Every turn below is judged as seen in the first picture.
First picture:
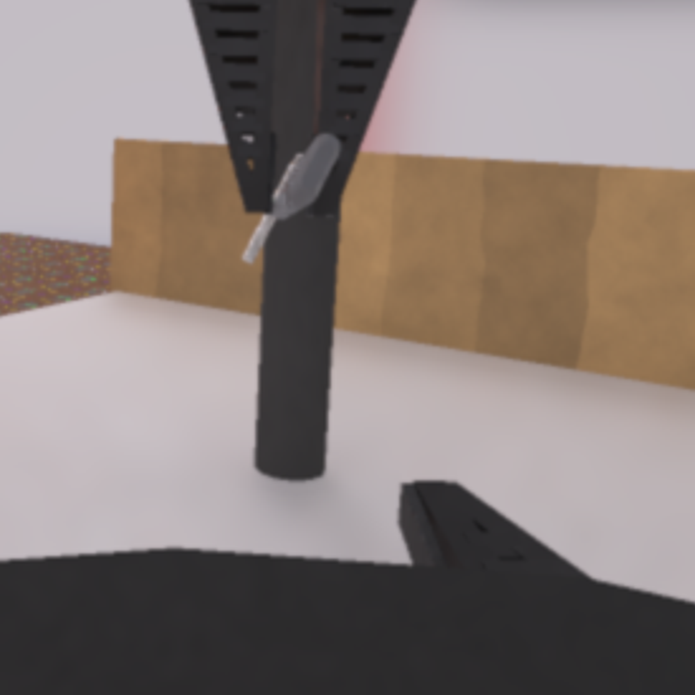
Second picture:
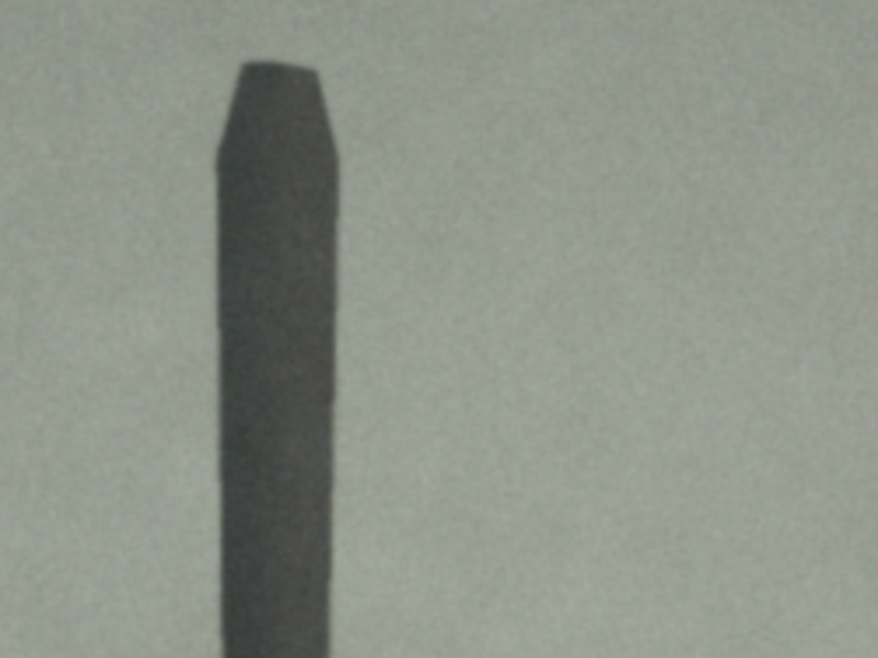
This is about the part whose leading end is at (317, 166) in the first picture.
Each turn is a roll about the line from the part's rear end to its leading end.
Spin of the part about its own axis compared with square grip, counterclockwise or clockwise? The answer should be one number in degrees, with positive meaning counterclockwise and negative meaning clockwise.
-25
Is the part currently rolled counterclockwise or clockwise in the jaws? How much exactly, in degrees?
clockwise, 25 degrees
